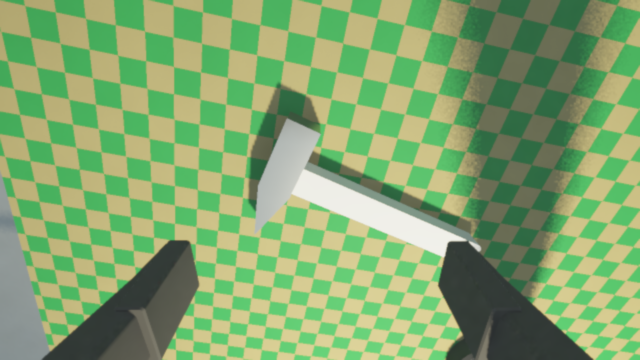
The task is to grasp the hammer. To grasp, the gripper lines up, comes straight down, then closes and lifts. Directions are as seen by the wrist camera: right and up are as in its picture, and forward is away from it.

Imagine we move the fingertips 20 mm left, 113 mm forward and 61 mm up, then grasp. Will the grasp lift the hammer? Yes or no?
Yes

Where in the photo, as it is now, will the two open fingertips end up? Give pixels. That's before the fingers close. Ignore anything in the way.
[234, 138] and [352, 139]

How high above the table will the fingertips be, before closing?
6 mm

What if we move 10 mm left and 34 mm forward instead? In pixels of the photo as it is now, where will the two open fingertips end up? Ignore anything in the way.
[206, 242] and [391, 243]

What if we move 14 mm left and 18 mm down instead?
[156, 313] and [402, 313]
